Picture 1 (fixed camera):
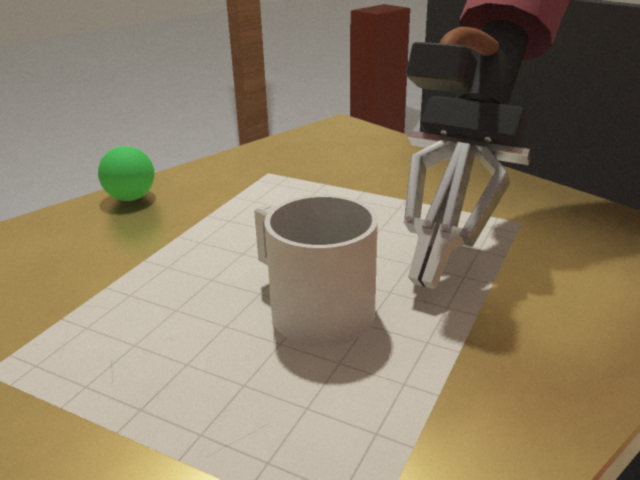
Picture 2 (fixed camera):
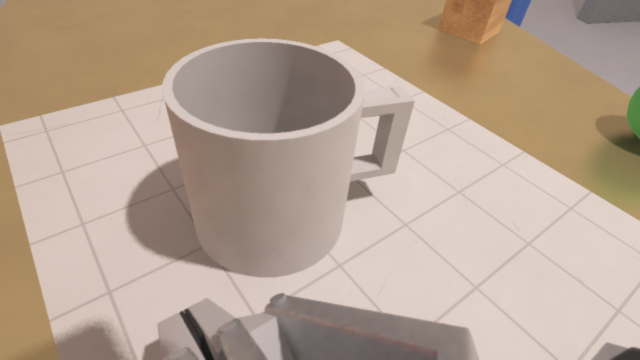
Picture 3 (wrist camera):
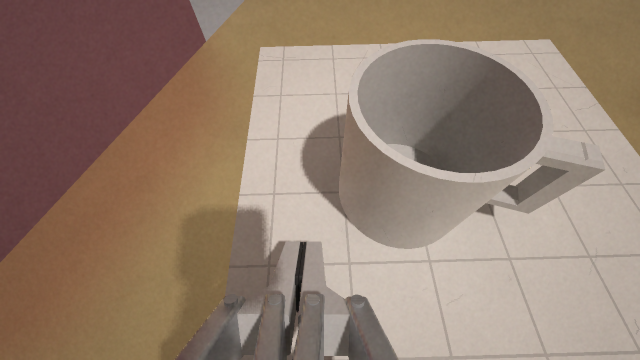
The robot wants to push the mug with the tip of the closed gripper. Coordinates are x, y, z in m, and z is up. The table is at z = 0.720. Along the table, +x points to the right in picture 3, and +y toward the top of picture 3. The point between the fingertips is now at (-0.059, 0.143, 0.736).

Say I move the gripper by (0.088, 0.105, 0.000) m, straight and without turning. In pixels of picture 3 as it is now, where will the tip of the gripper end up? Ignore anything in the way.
(434, 105)

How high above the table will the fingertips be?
0.016 m

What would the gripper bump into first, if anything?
The mug
